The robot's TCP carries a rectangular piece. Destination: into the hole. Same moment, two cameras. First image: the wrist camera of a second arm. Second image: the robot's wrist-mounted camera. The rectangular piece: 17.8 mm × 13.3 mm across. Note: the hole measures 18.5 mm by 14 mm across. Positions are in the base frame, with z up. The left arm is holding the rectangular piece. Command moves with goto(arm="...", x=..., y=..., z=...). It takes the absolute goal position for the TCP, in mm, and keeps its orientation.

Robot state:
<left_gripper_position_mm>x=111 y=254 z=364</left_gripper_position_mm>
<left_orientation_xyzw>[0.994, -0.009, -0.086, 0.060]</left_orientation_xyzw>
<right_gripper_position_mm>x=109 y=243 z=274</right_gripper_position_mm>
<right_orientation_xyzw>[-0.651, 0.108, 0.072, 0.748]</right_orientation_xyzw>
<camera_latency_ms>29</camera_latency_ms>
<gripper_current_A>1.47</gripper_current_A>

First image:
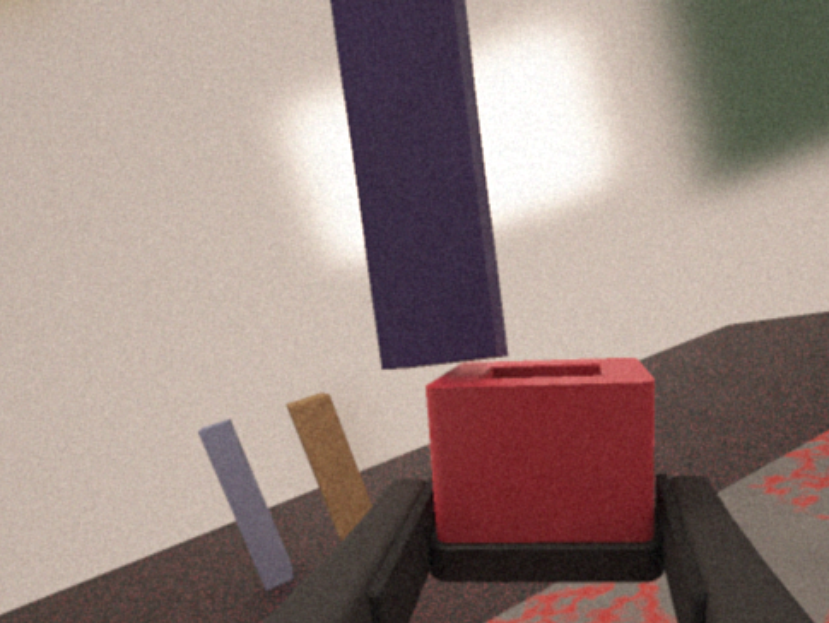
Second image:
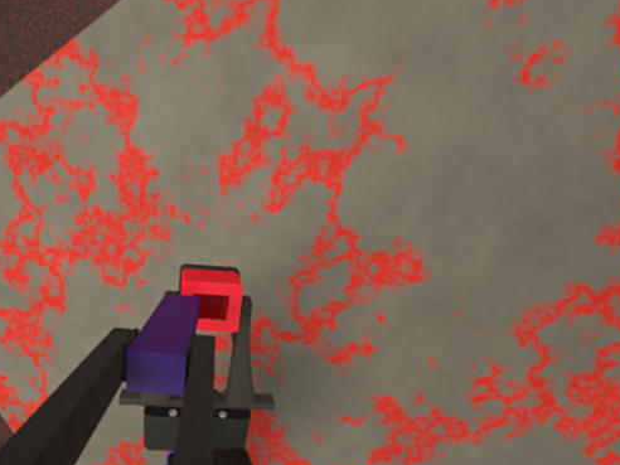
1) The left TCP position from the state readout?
x=111 y=254 z=364
